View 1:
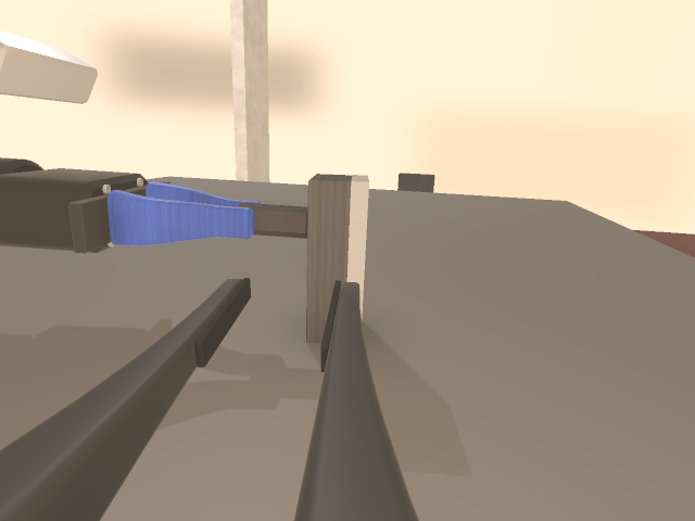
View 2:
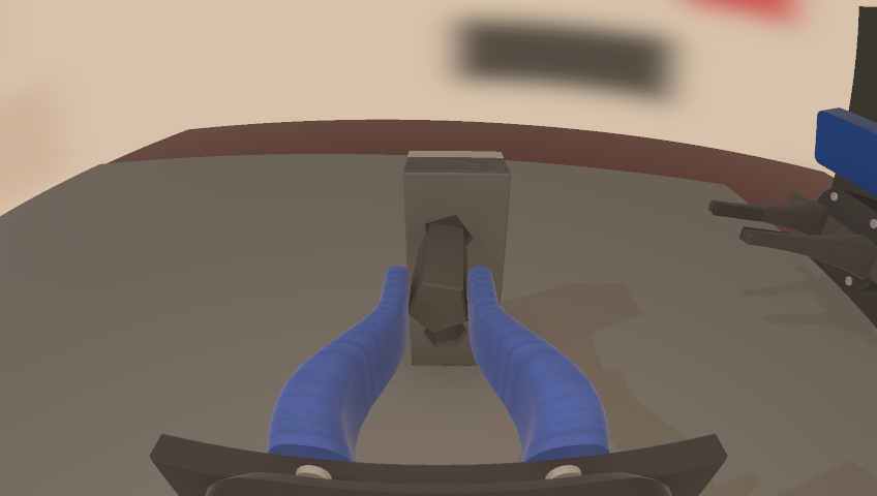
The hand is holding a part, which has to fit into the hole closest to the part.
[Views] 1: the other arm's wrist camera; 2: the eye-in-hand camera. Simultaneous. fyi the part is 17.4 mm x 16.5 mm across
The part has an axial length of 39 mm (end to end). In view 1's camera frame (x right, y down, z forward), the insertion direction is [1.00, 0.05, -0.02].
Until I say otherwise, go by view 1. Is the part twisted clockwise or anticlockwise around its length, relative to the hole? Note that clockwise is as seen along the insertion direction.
Clockwise
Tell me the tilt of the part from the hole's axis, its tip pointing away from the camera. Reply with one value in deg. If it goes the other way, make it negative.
-2
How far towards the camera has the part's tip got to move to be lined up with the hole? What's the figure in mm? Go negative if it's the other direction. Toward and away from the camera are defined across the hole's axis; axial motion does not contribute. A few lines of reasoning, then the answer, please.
View 1: tip at (309, 223), hole at (312, 220)
View 2: tip at (444, 244), hole at (447, 237)
Let g be the gap along the axis, d the offset away from view 1's camera, and s the offset downward in view 1
s ≈ 1.4 mm
In view 1 it looks 1.5 mm out along the axis: 0.99 g - 0.11 d = 1.5
In view 2 it looks -1.0 mm across the axis (right is positive): -0.98 d + 0.17 s = -1.0
Solving: g = 1.7 mm, d = 1.3 mm
Final answer: 1.3
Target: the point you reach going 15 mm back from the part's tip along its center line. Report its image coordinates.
(282, 221)
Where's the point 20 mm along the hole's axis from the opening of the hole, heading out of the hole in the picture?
(275, 218)
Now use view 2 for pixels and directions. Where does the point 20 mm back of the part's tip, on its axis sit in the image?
(441, 272)
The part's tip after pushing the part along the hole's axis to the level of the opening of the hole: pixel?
(444, 241)
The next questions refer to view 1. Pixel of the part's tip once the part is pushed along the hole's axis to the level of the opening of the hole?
(312, 223)
